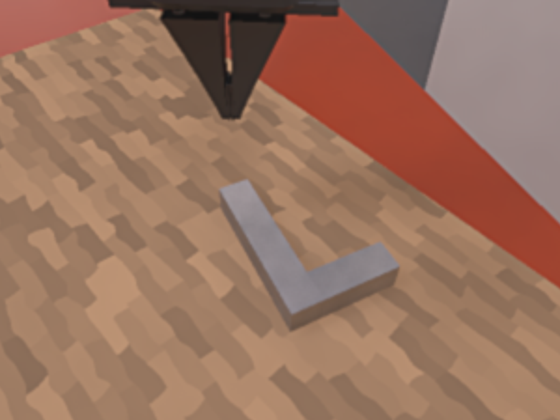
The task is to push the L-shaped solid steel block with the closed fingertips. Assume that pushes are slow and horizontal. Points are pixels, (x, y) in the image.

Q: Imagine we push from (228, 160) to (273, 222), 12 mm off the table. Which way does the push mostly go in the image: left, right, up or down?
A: down

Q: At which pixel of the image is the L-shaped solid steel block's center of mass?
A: (294, 258)

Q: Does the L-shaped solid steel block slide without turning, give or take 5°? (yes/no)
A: yes
